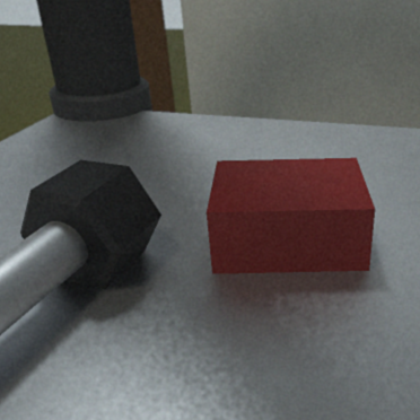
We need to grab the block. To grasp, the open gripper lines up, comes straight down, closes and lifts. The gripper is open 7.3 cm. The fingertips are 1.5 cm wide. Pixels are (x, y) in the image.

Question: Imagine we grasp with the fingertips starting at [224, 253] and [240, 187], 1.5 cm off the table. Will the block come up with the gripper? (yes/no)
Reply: yes
